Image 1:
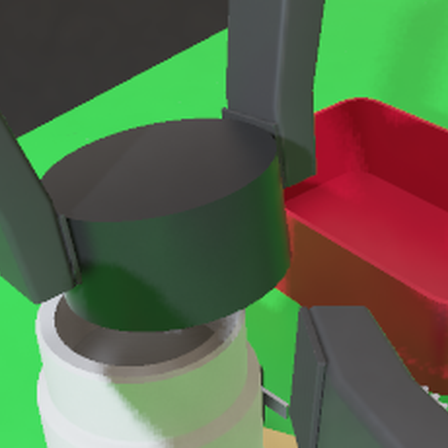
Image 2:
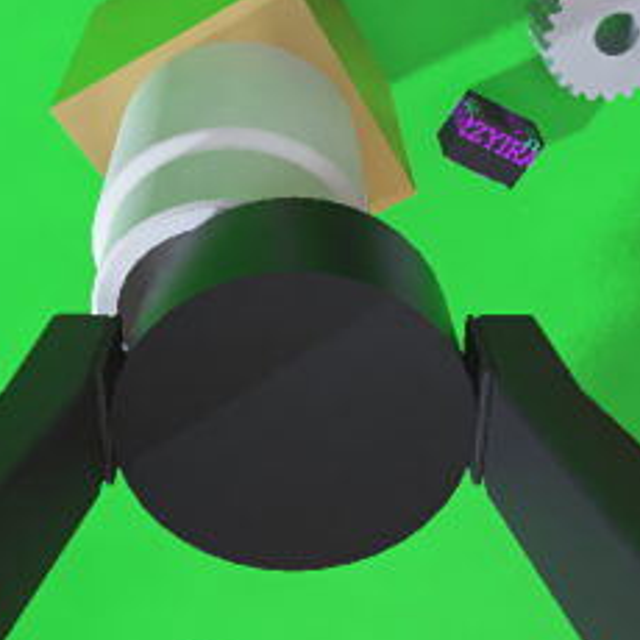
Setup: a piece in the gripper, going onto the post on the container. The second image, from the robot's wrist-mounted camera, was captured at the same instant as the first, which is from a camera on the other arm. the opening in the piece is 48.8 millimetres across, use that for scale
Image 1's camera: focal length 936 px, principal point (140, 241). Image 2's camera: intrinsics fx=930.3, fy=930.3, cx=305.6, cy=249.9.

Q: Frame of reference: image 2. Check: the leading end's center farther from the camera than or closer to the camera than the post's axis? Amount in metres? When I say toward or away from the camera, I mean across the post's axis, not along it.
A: 0.000 m
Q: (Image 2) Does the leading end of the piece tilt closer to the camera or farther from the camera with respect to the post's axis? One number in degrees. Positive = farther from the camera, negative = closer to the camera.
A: 9
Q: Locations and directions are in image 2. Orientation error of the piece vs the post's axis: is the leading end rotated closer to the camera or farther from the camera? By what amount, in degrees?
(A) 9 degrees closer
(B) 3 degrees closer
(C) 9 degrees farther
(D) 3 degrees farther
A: C
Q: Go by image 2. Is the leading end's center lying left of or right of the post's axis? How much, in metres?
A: 0.011 m right
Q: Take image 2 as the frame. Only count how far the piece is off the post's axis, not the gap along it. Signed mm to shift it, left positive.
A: 11 mm
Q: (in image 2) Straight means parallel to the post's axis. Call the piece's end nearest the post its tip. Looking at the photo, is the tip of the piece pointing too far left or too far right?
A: It's pointing too far right.
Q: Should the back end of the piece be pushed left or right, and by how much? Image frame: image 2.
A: Right, 2°
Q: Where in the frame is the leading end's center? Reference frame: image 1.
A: (176, 268)
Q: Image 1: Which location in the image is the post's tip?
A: (139, 308)
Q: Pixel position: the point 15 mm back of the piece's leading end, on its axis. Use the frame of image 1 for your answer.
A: (164, 209)
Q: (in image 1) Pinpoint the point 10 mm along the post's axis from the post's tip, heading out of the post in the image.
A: (134, 273)
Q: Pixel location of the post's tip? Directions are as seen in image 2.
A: (230, 319)
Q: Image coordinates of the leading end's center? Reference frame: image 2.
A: (294, 340)
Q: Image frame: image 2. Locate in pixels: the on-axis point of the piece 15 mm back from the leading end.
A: (293, 390)
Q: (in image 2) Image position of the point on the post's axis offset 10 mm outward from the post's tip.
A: (227, 357)
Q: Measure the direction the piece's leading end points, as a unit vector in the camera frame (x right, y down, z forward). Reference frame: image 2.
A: [-0.01, -0.43, 0.90]
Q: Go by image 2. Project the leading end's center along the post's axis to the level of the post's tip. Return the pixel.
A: (293, 317)
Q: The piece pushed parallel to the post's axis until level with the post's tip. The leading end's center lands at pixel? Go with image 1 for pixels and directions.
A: (178, 289)
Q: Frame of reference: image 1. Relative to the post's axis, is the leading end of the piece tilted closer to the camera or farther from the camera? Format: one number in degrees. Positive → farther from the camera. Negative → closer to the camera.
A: -7
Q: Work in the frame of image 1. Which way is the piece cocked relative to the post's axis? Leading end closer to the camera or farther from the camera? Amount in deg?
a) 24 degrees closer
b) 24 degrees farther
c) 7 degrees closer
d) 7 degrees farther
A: c
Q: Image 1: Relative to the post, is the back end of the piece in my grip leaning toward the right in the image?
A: No
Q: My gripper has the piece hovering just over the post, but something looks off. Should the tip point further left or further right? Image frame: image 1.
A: Further left.
